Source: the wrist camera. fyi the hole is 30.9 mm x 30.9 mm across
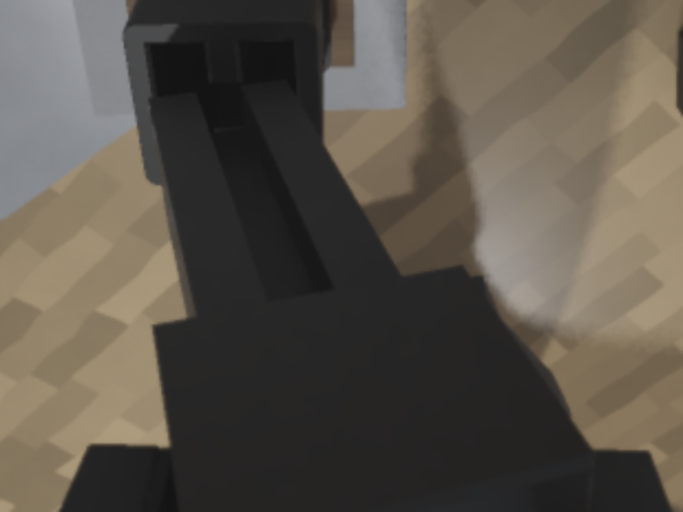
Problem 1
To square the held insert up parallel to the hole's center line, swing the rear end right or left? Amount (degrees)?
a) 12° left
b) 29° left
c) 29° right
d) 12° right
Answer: a
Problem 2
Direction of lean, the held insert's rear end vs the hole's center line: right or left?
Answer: Right
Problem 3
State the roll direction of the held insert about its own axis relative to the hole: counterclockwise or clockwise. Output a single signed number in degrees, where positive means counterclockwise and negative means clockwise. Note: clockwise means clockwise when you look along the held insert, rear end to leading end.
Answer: 1
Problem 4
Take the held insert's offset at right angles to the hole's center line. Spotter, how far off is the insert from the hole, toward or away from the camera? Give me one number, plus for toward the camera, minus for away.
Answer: -4.2 mm
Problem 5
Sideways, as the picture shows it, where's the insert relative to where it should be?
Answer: Too far right
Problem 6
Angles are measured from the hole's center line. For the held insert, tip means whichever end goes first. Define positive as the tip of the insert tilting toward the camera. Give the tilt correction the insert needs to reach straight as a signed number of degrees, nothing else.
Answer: 9
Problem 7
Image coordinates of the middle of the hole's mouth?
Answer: (227, 107)
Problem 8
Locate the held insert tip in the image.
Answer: (225, 150)
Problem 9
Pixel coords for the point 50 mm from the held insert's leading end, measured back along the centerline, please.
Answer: (269, 272)
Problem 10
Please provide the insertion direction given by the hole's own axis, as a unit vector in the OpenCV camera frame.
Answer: [-0.03, -0.55, 0.84]
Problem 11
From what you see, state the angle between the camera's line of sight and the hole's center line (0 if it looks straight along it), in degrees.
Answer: 30°
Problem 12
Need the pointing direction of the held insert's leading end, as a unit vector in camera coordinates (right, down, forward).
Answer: [-0.28, -0.43, 0.86]
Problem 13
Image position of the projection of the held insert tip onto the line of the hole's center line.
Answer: (223, 133)
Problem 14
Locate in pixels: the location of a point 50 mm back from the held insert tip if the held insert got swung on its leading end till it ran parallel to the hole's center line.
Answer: (198, 305)
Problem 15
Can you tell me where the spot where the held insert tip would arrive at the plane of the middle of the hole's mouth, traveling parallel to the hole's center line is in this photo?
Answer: (229, 124)
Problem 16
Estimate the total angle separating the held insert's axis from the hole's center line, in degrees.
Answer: 16°
